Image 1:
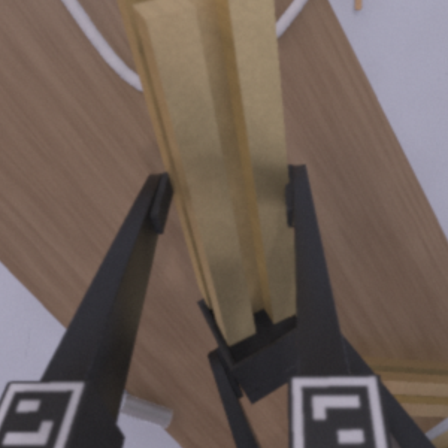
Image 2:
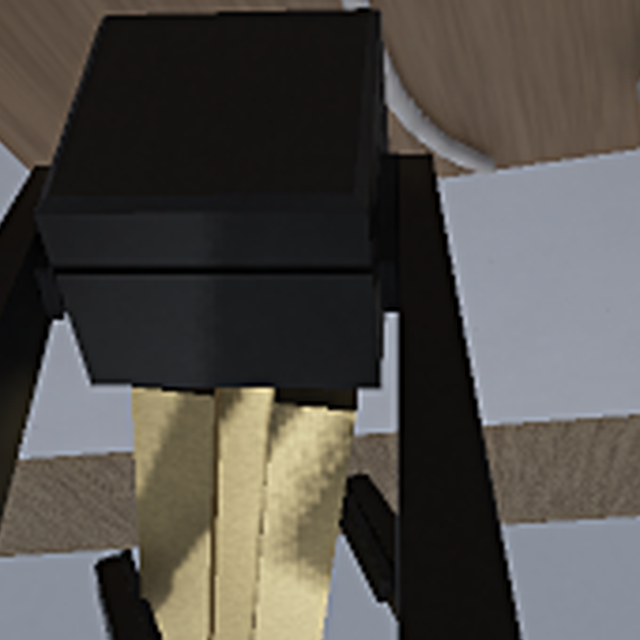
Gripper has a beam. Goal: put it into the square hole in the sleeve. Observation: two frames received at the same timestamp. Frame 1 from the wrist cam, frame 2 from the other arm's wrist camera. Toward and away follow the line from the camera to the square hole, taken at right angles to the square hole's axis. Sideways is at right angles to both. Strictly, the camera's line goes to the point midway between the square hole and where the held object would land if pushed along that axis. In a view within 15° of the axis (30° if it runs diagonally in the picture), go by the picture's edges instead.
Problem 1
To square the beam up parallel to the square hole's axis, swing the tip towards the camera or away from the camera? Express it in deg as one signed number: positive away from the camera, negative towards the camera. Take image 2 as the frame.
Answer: 2

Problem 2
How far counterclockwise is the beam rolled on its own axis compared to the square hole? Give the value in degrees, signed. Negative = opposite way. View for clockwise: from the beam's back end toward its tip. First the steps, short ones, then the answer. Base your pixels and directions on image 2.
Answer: Across its tip, its midline runs from (151, 302) to (362, 326)
Matched to the square hole, that would run from (151, 303) to (362, 325)
So it's rolled about 0°
So: 0

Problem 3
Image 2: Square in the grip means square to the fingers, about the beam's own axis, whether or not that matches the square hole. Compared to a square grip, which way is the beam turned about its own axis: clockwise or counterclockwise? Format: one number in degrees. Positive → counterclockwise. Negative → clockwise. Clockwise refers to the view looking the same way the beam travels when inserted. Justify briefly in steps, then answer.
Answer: Across its tip, its midline runs from (151, 302) to (362, 326)
Square in the fingers, that would run from (155, 343) to (352, 287)
So it's rolled about 28° counterclockwise
So: 28

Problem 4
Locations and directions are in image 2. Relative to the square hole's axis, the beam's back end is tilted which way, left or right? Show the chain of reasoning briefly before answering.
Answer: Tip at (256, 314)
50 mm back along its center line: (245, 509)
If it were straight, that would be at (291, 509)
The difference has a component of 45.8 px left
At about 5.95 px/mm, that's 45.8 / 5.95 = 7.7 mm
Its back end leans asin(7.7 / 50) = 9° that way, so its tip points right
So: left
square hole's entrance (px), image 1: (252, 310)
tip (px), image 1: (248, 300)
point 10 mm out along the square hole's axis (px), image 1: (246, 296)
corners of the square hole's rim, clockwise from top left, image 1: (204, 303), (268, 266), (304, 318), (234, 361)
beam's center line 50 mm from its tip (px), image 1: (230, 207)
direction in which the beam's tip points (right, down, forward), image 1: [0.11, 0.76, 0.64]
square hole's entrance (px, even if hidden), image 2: (251, 278)
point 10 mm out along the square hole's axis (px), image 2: (259, 326)
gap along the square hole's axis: 7.4 mm
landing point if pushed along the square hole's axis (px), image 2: (250, 278)
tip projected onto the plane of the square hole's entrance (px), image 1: (252, 310)
